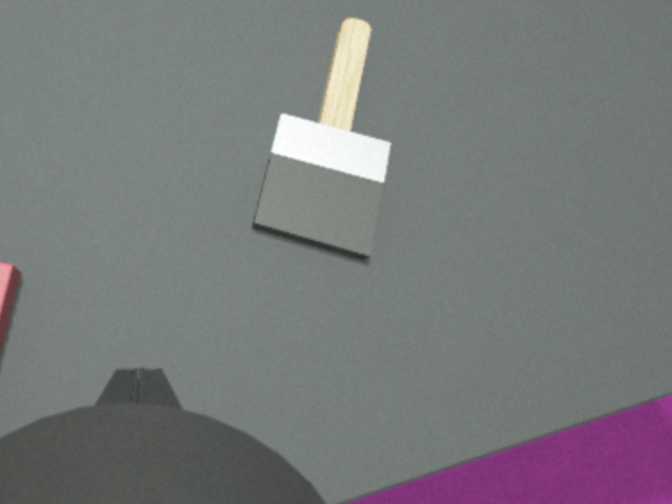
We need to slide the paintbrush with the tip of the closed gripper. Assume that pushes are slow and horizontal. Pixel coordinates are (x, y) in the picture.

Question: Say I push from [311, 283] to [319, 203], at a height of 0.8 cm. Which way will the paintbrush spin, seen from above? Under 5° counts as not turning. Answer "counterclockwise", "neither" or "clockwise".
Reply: neither

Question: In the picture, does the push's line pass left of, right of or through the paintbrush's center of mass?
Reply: Through it

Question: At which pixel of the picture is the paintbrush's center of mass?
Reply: [328, 149]

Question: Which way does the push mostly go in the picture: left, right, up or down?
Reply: up
